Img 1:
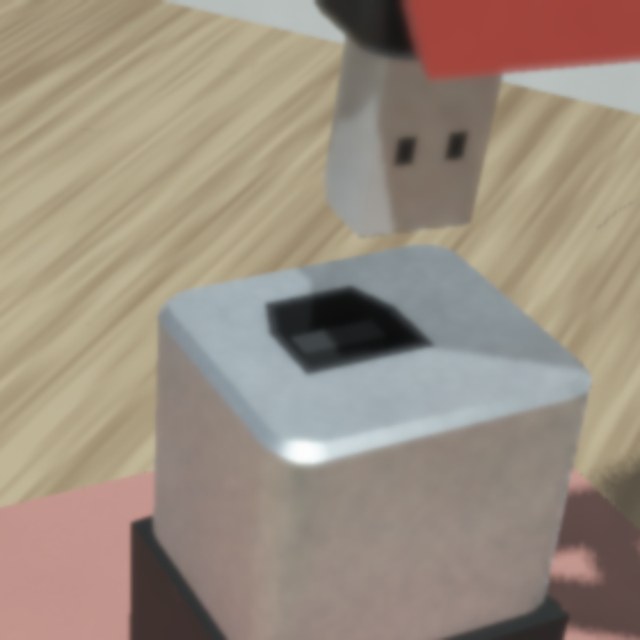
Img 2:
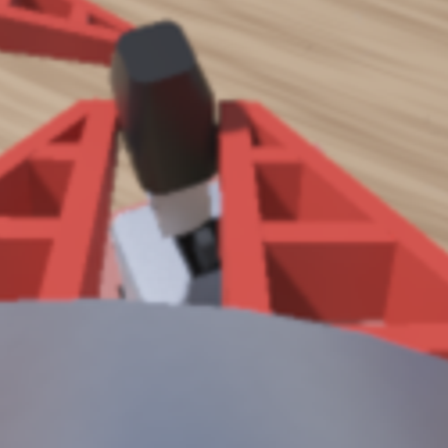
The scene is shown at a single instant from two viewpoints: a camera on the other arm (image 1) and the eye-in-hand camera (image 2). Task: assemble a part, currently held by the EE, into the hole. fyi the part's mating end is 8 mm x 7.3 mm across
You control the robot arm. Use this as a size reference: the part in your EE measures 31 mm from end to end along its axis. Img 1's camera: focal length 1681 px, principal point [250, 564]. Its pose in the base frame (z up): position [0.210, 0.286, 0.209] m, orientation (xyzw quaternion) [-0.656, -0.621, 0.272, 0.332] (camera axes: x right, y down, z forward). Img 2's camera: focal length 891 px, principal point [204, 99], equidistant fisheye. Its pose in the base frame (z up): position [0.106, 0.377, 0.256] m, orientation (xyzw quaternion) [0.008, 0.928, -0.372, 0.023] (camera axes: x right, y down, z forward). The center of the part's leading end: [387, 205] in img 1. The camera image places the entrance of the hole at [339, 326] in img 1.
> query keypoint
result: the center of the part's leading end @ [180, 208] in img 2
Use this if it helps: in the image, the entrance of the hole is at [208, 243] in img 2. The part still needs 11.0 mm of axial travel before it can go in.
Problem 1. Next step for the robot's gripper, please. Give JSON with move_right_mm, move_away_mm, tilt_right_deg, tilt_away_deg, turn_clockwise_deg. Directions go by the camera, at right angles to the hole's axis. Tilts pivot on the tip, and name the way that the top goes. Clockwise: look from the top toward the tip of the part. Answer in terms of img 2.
{"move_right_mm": 3.5, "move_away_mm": 1.4, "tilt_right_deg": 1, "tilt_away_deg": 3, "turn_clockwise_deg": -2}
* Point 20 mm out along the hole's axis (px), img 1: [368, 46]
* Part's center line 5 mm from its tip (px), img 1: [400, 132]
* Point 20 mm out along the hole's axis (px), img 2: [201, 155]
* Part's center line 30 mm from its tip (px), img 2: [156, 56]
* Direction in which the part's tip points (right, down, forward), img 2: [0.06, 0.65, 0.76]
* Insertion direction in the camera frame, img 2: [0.05, 0.69, 0.72]
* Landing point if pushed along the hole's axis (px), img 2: [185, 253]
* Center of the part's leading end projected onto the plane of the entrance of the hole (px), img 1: [370, 352]
